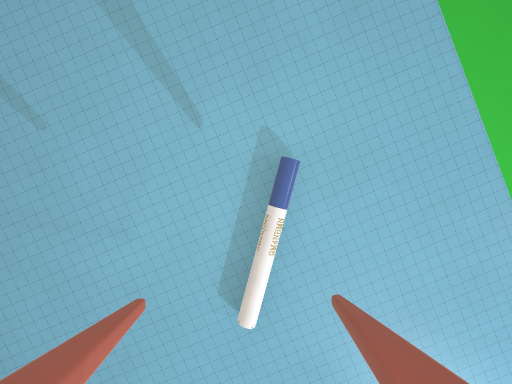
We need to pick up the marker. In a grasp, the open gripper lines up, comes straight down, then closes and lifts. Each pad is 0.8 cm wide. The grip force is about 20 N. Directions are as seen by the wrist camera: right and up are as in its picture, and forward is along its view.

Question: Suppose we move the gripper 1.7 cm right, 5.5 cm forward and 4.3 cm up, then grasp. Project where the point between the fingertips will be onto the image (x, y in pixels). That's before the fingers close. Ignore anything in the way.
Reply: (264, 216)

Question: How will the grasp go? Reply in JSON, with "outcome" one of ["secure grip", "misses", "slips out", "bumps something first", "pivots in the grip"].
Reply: {"outcome": "secure grip"}

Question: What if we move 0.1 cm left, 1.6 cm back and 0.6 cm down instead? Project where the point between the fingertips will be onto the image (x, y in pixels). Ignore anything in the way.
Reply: (234, 328)

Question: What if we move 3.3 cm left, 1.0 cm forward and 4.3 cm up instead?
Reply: (186, 225)

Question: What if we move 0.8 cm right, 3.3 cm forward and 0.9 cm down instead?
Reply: (253, 292)

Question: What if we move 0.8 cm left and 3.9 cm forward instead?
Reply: (232, 276)

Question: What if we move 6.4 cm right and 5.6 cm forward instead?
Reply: (322, 269)

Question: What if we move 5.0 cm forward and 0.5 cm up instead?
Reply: (243, 265)
